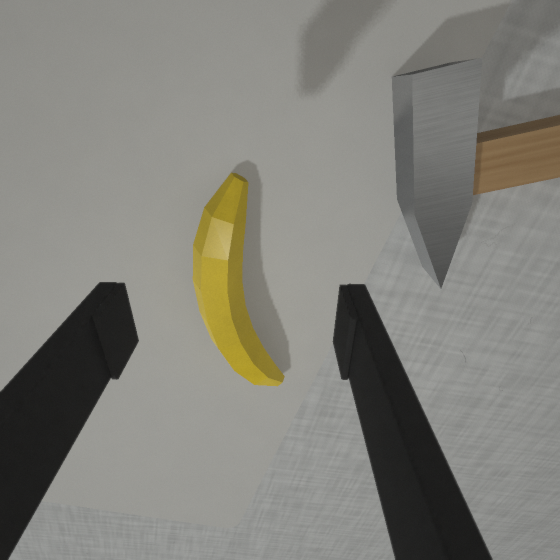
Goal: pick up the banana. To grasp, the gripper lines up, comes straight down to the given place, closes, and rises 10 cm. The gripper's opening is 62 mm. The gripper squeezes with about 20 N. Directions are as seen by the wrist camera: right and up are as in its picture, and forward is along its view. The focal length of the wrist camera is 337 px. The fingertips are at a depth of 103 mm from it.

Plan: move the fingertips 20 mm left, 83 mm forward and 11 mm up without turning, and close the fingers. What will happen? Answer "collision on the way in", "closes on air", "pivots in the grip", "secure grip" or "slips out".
secure grip

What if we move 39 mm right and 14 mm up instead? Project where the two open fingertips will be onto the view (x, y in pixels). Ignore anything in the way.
(261, 265) and (462, 267)

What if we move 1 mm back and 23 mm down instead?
(130, 390) and (336, 391)

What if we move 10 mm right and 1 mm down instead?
(166, 315) and (368, 316)

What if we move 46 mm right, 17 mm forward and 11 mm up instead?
(283, 276) and (456, 278)

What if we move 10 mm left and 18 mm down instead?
(99, 372) and (302, 372)

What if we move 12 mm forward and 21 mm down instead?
(148, 371) and (330, 371)

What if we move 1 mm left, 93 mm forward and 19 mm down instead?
(200, 330) and (306, 330)
